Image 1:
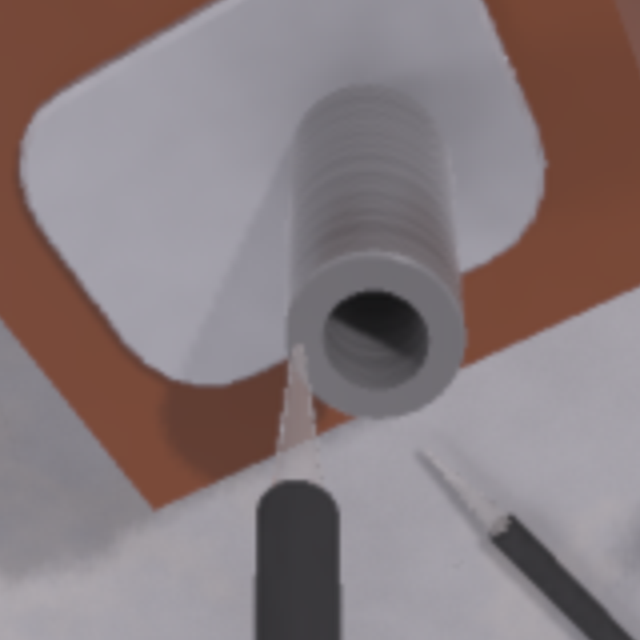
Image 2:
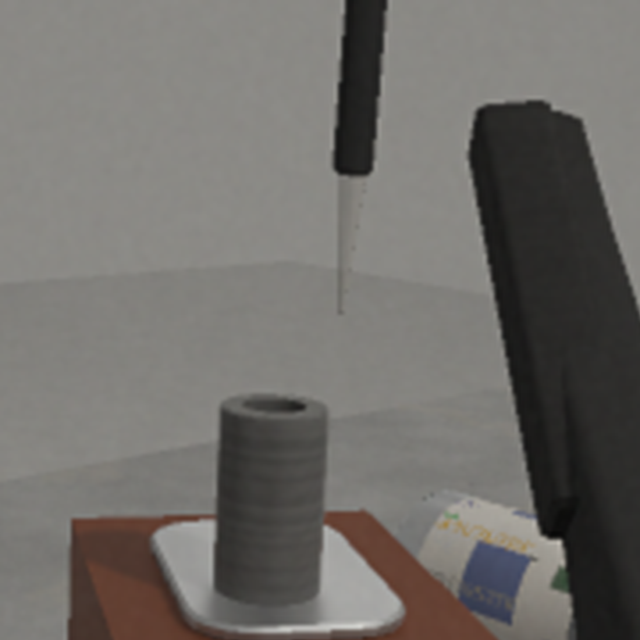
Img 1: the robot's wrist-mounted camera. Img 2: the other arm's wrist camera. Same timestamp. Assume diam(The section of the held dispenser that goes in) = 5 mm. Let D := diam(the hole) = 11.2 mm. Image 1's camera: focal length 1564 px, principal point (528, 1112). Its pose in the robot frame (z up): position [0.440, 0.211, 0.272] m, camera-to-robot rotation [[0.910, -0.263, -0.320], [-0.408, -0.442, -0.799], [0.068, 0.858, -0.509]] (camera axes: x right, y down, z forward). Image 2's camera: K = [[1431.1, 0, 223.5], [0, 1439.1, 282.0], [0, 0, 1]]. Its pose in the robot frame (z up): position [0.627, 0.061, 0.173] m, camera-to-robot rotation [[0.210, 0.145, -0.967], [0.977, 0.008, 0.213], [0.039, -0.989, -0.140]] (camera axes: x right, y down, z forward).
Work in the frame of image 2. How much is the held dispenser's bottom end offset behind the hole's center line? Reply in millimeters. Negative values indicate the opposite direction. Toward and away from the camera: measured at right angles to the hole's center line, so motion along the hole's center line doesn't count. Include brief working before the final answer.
Image 2: tip at (341, 312), hole at (274, 405)
Image 1: tip at (298, 348), hole at (376, 341)
Let g be the gap along the axis, d the offset away from image 2's camera, and s the offset to the right in image 2
s ≈ 10.7 mm
In image 2 it looks 16.5 mm out along the axis: 0.97 g + 0.22 d = 16.5
In image 1 it looks -7.3 mm across the axis (right is positive): -0.98 d - 0.2 s = -7.3
Solving: g = 15.8 mm, d = 5.3 mm
Answer: 5.3
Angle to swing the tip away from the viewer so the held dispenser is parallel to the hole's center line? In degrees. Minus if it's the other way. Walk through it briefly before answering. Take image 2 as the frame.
If it were straight, the held dispenser would be seen about 81° from end-on
It's seen about 80° from end-on
Its rear end leans 81 - 80 = 1° toward the viewer, so its tip points away from the viewer
Answer: -1
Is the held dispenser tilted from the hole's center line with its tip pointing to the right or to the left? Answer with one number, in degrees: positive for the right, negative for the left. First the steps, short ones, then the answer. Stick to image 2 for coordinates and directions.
Tip at (341, 312)
50 mm back along its center line: (364, 18)
If it were straight, that would be at (355, 17)
The difference has a component of 8.8 px to the right
At about 5.97 px/mm, that's 8.8 / 5.97 = 1.5 mm
Its rear end leans asin(1.5 / 50) = 2° that way, so its tip points to the left
Answer: -2
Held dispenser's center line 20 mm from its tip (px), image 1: (298, 481)
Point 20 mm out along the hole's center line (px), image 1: (379, 464)
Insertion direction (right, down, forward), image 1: [-0.07, -0.86, 0.51]
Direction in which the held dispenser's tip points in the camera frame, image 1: [-0.08, -0.84, 0.54]
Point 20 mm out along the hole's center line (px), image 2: (279, 289)
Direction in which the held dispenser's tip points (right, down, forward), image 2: [-0.07, 0.99, 0.15]
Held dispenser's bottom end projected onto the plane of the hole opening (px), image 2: (336, 401)
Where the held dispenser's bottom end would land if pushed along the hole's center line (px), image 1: (299, 252)
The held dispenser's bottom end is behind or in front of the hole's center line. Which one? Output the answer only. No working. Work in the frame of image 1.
In front
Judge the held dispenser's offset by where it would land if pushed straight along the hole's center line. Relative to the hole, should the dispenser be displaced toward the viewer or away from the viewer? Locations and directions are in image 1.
Away from the viewer
